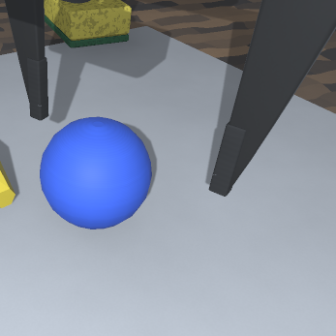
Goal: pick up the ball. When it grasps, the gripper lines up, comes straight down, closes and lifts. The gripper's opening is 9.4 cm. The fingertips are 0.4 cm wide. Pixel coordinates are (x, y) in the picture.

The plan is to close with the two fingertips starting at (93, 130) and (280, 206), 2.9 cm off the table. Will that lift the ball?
No
